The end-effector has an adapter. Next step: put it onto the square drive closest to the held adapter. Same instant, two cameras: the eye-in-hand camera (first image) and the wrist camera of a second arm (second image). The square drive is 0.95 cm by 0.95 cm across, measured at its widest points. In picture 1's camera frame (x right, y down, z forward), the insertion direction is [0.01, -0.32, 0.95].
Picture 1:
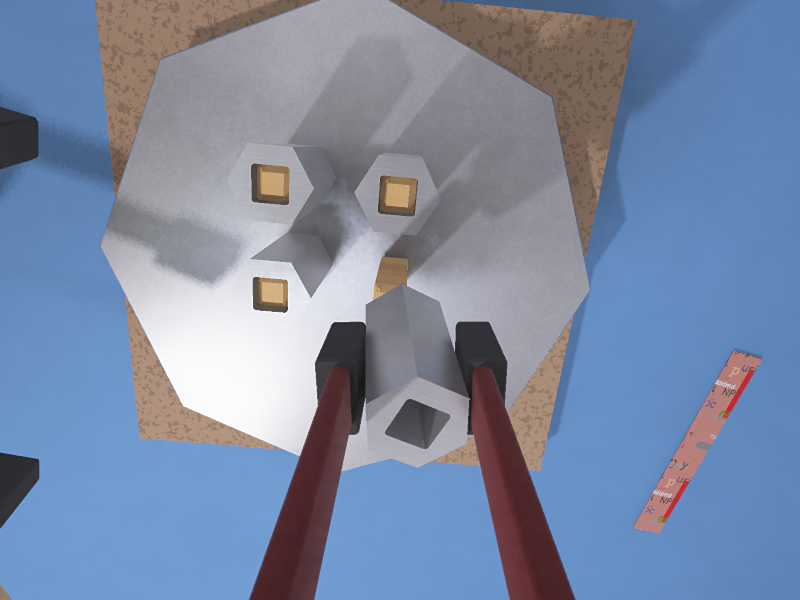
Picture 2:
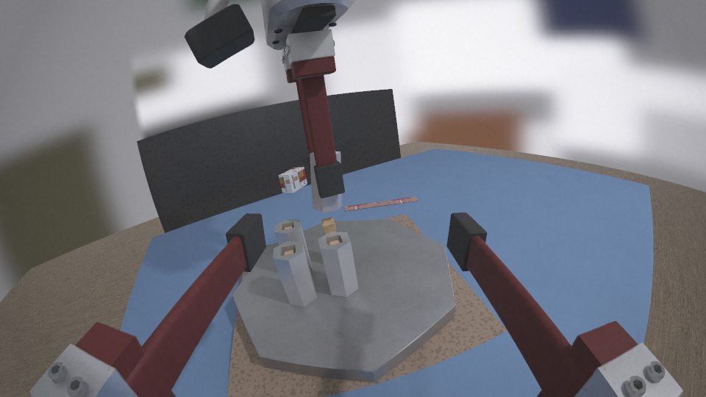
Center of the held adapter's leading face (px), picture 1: [402, 321]
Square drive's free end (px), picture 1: [389, 302]
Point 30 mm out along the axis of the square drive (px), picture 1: [383, 344]
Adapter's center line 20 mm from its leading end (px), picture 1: [408, 362]
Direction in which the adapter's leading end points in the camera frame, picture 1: [-0.07, -0.45, 0.89]
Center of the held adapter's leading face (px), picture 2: [327, 207]
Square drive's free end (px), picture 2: [327, 220]
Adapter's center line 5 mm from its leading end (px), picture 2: [327, 201]
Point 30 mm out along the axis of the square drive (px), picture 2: [320, 183]
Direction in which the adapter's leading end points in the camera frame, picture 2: [0.01, 0.95, 0.31]
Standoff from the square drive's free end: 8 mm
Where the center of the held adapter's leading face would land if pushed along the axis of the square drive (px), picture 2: [329, 217]
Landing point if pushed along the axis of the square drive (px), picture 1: [403, 311]
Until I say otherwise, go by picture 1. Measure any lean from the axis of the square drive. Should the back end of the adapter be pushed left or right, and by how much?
Left, 6°
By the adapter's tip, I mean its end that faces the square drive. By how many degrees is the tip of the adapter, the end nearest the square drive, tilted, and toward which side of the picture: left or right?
6° to the left
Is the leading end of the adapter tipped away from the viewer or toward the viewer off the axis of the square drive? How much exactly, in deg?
8° toward
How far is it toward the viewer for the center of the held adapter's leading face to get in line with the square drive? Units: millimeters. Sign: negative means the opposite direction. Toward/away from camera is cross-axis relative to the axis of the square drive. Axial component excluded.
+2
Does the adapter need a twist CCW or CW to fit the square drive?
It needs a 24° twist CCW.
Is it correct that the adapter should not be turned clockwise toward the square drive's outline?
Yes
